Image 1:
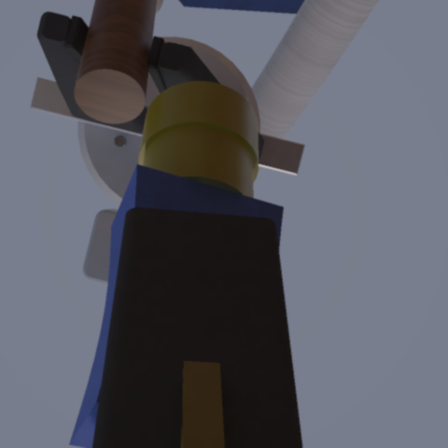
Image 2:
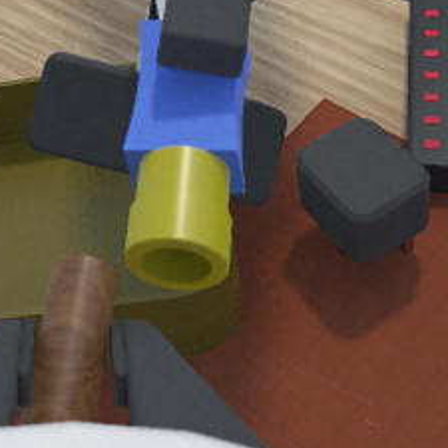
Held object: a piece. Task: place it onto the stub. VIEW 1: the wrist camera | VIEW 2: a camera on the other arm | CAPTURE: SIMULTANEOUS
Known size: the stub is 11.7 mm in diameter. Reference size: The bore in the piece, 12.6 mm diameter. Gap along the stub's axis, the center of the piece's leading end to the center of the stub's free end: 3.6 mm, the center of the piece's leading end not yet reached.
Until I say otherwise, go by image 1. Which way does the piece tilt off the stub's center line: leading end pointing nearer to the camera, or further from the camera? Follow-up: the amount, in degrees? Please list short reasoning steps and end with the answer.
If it were straight, the piece would be seen about 44° from end-on
It's seen about 42° from end-on
Its tail end leans 44 - 42 = 2° nearer to the camera, so its leading end points further from the camera
Answer: Further, 2°
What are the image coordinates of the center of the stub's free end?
(109, 97)
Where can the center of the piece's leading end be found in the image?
(201, 125)
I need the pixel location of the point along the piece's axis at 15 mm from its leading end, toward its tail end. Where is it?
(196, 193)
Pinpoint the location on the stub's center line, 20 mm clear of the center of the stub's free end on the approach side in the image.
(93, 191)
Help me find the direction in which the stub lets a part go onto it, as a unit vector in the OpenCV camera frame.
[0.02, -0.79, 0.61]
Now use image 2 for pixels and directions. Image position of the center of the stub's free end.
(86, 270)
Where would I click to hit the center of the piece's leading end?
(176, 265)
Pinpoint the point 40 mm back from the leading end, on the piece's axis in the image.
(192, 83)
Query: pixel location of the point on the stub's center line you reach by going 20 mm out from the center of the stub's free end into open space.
(104, 171)
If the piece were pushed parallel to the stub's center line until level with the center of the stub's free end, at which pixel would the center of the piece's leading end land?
(173, 284)
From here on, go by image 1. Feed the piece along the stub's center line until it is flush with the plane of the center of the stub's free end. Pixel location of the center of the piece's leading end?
(201, 110)
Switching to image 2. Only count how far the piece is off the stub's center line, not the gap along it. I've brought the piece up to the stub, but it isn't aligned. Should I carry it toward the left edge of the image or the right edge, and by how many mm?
The left edge, 15.4 mm
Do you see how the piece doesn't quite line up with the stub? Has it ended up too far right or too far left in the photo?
It's ended up too far right.
